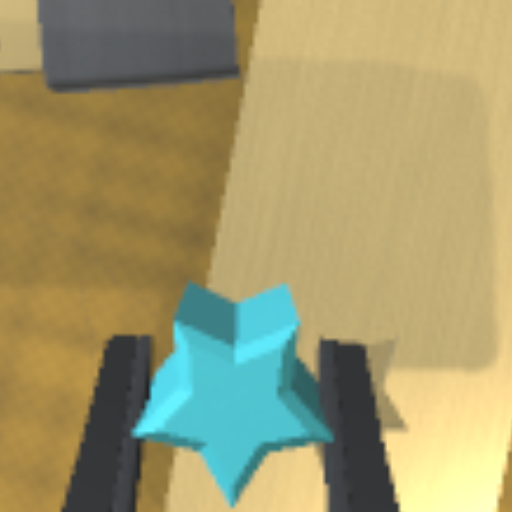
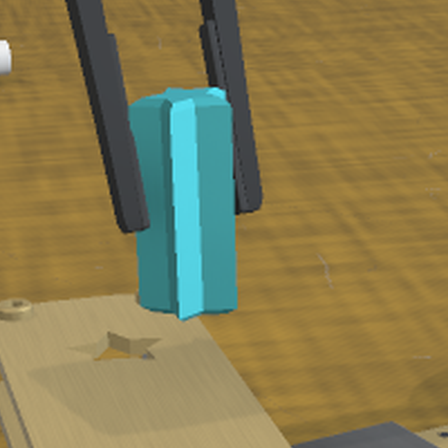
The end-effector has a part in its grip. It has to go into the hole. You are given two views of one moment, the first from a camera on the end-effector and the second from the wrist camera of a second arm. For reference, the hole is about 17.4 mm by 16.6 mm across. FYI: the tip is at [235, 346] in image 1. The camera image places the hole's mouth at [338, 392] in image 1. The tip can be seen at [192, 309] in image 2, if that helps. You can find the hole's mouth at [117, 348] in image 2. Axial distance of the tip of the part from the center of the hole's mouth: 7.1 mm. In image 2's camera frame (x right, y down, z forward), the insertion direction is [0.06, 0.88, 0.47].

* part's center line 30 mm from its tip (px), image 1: [234, 396]
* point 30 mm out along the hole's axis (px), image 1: [356, 443]
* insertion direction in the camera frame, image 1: [0.00, -0.10, 1.00]
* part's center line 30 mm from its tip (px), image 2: [184, 130]
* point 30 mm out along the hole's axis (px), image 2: [110, 175]
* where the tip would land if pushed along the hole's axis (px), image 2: [193, 348]
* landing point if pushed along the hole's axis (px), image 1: [237, 338]
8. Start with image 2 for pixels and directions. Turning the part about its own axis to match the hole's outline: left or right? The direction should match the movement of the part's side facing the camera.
left
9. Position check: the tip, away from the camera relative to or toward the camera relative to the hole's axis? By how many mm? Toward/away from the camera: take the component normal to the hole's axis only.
toward, 1.4 mm
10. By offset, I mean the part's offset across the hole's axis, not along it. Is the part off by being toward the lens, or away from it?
Toward the lens, 1.4 mm.
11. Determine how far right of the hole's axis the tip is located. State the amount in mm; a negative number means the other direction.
+13.0
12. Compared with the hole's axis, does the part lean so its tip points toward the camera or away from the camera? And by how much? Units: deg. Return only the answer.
toward, 1°
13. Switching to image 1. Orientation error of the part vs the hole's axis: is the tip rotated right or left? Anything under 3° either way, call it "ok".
ok
